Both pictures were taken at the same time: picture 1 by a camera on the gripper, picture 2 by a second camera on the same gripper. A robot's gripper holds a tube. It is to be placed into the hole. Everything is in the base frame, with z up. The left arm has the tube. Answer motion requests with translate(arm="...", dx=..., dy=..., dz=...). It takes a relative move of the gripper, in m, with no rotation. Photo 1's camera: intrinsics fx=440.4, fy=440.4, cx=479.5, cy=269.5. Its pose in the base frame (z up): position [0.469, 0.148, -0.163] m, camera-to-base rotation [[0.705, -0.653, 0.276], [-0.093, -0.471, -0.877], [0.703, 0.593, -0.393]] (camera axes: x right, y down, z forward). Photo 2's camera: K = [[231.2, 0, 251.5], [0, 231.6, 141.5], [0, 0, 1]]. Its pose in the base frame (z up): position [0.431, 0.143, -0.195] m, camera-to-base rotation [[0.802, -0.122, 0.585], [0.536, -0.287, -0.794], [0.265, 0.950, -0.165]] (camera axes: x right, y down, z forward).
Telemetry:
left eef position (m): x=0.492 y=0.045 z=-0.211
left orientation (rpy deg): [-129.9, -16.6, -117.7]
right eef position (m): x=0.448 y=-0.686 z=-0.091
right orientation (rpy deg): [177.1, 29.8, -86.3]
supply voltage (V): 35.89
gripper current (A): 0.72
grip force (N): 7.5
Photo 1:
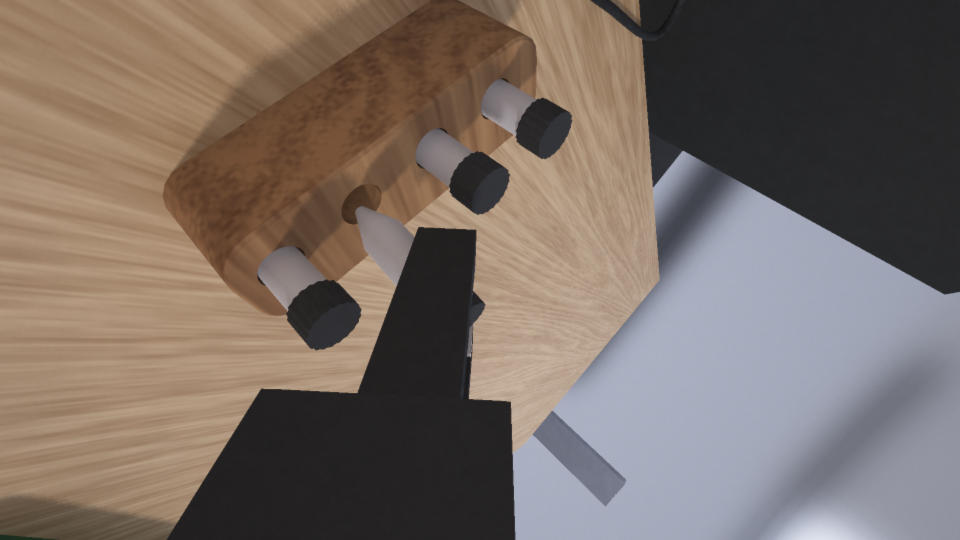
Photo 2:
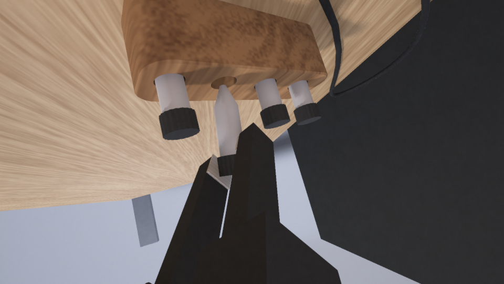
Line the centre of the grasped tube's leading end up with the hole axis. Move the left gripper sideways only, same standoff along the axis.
translate(arm="left", dx=0.002, dy=-0.001, dz=0.000)
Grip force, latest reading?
7.5 N
